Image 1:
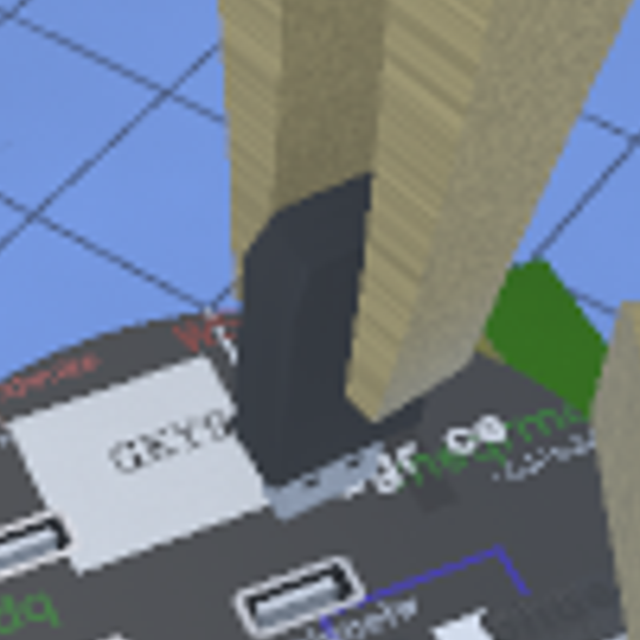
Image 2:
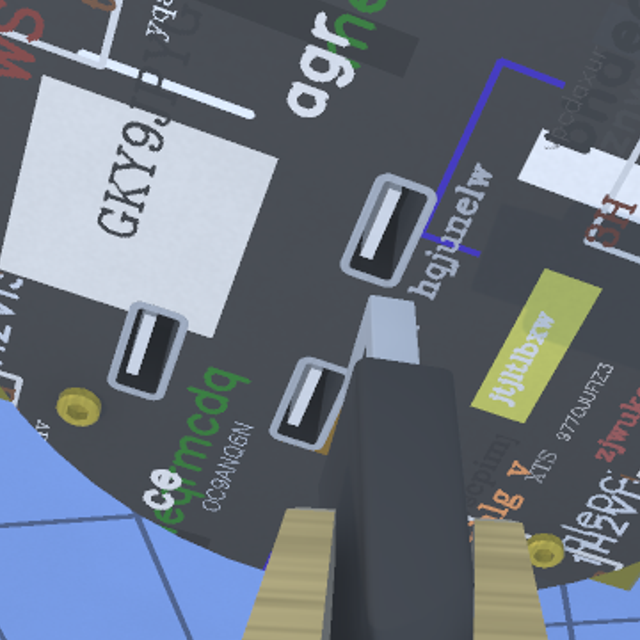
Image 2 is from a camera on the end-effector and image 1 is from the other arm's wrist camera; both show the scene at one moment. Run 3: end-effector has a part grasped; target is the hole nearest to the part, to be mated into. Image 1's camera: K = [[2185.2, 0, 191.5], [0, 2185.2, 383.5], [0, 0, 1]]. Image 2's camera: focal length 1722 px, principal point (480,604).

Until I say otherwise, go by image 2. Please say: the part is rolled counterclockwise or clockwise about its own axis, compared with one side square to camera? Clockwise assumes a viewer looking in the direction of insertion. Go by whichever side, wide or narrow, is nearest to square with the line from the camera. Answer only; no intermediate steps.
Clockwise
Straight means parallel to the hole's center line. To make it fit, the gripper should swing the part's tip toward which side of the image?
Right
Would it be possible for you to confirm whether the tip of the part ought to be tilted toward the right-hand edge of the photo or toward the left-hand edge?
It ought to be tilted toward the right-hand edge.
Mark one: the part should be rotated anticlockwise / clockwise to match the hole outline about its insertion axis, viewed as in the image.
clockwise
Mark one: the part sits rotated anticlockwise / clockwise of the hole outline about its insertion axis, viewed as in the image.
anticlockwise
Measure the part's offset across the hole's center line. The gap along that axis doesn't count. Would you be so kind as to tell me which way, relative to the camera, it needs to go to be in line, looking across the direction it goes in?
Away from the camera
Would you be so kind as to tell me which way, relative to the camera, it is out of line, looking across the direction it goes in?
Toward the camera
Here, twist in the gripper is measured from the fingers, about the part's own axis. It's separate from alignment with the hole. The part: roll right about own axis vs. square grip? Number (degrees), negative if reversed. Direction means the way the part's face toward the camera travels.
11.6
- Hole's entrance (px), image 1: (299,597)
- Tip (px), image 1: (318,483)
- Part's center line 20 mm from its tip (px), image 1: (332,382)
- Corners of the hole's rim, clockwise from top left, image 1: (241,599), (339,562), (357,595), (258,632)
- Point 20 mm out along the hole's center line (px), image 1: (299,492)
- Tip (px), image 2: (378,341)
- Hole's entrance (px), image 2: (387,232)
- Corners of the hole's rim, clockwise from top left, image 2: (385,179), (429,195), (390,281), (347,267)
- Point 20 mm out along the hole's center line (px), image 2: (371,355)
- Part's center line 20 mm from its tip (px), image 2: (387,491)
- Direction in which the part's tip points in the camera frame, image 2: [-0.08, -0.78, 0.62]
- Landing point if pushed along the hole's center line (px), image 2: (394,216)
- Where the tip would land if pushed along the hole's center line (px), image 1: (317,590)
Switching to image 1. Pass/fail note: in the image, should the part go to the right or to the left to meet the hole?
To the left
